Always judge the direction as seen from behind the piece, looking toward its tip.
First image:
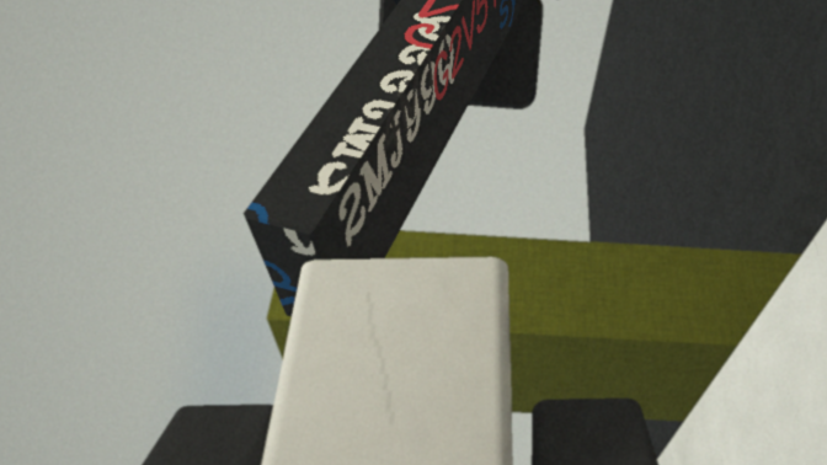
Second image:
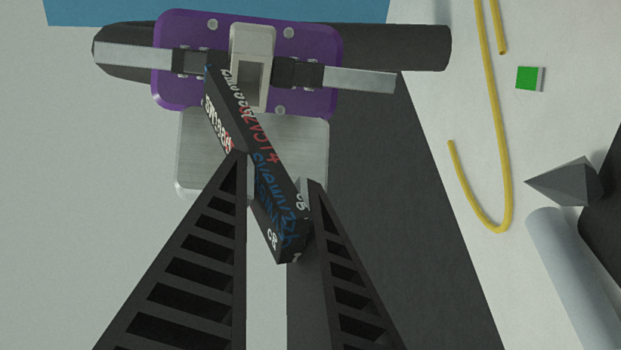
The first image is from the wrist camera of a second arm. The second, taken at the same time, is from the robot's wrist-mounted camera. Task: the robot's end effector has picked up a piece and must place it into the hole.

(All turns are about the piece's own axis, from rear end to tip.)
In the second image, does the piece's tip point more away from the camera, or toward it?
Away
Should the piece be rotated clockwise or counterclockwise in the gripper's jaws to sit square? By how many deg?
Clockwise, 21 degrees
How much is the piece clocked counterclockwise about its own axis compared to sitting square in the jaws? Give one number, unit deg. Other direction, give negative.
21
